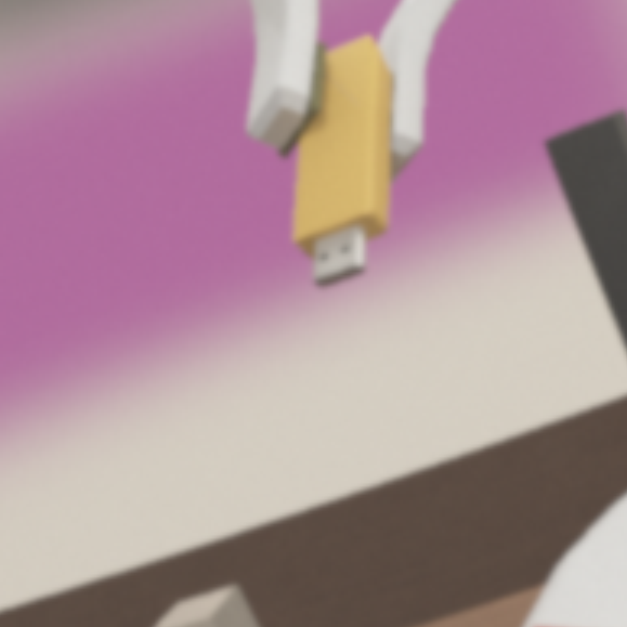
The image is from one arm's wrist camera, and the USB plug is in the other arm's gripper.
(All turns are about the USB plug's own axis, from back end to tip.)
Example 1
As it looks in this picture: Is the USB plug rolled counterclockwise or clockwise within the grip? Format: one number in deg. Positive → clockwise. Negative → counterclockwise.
+31

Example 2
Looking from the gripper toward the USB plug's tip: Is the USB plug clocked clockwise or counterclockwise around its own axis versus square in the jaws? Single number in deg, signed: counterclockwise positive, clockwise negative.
+31
